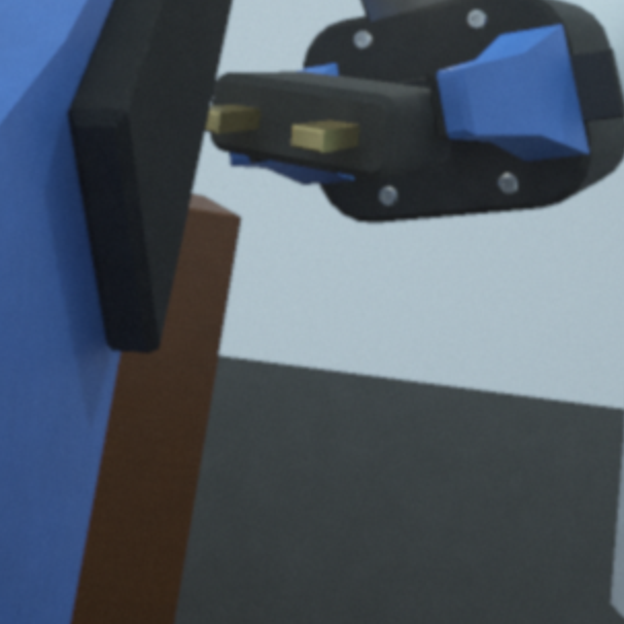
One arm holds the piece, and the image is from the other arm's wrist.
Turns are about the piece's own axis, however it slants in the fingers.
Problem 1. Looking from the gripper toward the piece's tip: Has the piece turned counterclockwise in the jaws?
yes
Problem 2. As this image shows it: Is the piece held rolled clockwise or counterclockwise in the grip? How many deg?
clockwise, 16 degrees
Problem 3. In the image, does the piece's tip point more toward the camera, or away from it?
toward
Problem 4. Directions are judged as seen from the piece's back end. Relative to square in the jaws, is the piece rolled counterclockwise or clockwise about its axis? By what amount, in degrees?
counterclockwise, 16 degrees
